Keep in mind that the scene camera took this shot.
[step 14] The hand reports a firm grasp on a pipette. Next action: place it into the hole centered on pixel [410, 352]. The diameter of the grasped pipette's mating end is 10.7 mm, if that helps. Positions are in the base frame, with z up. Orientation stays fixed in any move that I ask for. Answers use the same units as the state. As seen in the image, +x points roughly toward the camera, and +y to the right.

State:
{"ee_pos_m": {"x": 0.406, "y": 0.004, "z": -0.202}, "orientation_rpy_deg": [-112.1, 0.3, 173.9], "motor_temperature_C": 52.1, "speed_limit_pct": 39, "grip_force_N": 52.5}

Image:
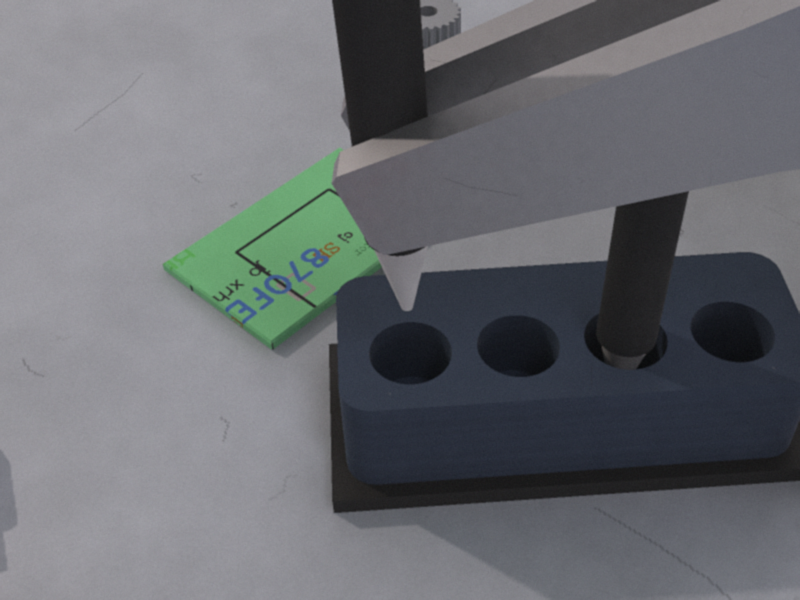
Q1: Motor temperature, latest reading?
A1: 52.1 C
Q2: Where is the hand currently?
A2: {"x": 0.406, "y": 0.004, "z": -0.202}
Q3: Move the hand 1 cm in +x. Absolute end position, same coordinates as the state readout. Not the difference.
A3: {"x": 0.416, "y": 0.004, "z": -0.202}
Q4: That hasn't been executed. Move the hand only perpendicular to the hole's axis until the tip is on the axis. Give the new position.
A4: {"x": 0.395, "y": 0.005, "z": -0.202}
